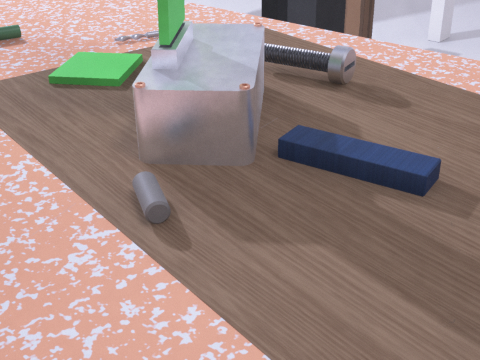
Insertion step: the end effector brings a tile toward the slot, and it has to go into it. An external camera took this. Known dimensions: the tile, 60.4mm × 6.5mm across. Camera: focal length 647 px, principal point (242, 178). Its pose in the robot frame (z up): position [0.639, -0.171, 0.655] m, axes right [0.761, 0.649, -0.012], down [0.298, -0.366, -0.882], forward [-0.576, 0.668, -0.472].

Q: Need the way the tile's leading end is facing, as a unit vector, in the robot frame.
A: [-0.04, 0.00, -1.00]
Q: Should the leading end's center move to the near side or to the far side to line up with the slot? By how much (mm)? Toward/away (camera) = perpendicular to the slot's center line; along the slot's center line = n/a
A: Unclear from this view: probably between 9.0 mm to the near side and 2.0 mm to the far side. I'd look again from closer, or from another side.
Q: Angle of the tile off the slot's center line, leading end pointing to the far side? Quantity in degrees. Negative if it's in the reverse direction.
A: +1
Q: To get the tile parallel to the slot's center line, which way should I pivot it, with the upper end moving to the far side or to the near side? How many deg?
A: 1° to the far side
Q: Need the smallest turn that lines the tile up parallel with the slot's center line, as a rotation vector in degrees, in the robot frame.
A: [0, -2, 0]
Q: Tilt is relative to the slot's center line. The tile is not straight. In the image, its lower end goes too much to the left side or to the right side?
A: left
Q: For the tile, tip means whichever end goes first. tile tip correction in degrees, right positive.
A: 2
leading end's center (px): (172, 31)
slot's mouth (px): (173, 34)
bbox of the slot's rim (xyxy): [159, 22, 185, 47]
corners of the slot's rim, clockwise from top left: (175, 22), (185, 22), (170, 47), (159, 47)
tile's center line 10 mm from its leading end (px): (172, 16)
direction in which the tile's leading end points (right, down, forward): [-0.02, 0.87, 0.49]
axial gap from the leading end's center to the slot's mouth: 2.1 mm
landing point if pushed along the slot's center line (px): (173, 34)
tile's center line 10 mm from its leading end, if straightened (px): (171, 16)
